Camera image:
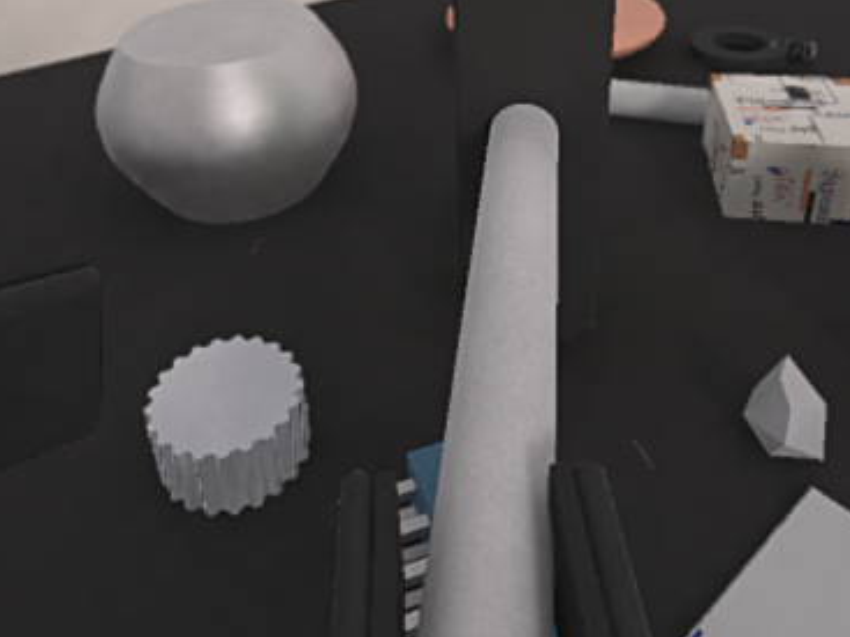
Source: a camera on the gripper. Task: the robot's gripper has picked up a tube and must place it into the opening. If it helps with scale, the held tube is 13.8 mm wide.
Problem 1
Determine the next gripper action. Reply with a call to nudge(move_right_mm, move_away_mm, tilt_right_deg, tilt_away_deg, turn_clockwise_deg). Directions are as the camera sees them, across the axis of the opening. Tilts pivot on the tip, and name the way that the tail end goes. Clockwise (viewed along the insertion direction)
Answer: nudge(-0.9, 1.8, -1, -3, 0)
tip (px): (523, 132)
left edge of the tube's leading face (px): (490, 128)
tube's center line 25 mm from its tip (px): (518, 207)
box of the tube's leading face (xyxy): [490, 104, 557, 160]
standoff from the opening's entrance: 1.4 mm
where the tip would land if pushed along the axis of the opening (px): (524, 129)
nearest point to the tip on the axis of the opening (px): (518, 139)
